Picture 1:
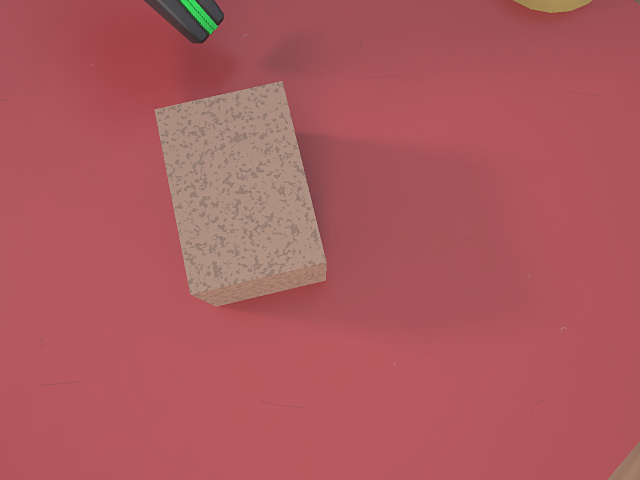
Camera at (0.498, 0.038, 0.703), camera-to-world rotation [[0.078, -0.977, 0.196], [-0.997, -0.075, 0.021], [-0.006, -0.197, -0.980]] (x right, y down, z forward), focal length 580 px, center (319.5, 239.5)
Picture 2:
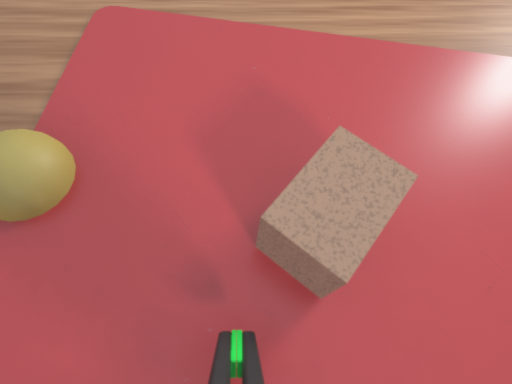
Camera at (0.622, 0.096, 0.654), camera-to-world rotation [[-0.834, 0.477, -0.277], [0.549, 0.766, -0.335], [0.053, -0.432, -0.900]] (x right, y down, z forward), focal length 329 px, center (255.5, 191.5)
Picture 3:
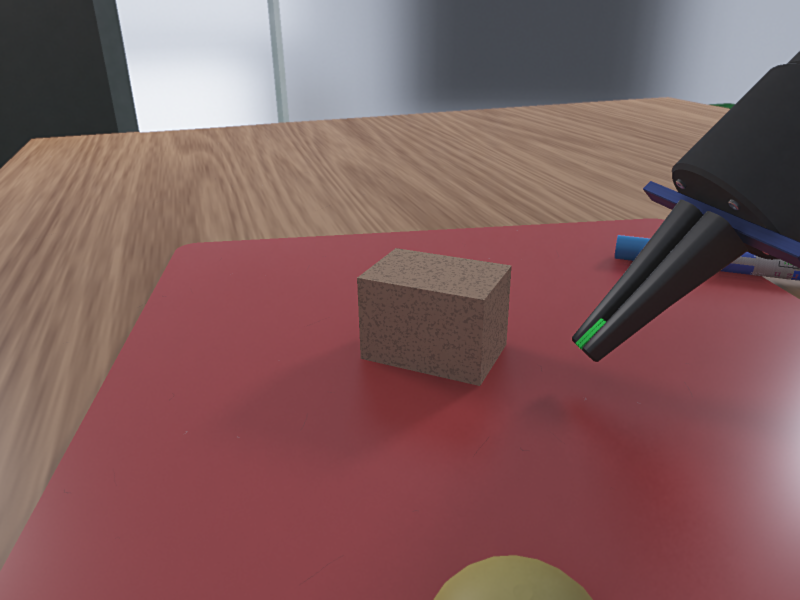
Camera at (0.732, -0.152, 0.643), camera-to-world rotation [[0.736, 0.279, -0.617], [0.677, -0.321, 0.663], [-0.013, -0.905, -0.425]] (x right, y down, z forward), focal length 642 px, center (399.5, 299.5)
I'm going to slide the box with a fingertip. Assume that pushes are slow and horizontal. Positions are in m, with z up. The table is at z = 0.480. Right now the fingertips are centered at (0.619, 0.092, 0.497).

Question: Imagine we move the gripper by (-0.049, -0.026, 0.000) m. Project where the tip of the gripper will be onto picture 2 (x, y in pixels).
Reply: (291, 232)

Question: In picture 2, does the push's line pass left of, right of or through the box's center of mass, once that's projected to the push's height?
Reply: Left of it

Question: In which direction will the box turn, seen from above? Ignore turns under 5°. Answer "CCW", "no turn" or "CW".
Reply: CW
